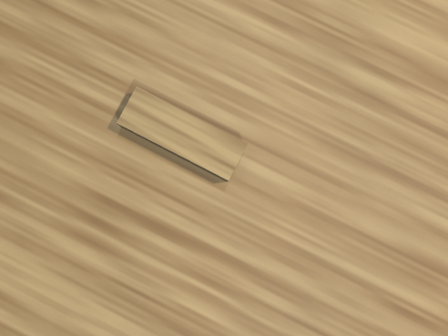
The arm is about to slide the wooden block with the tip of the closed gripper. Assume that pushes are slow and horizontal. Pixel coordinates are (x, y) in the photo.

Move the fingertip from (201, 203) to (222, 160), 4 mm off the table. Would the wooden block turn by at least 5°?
Yes.
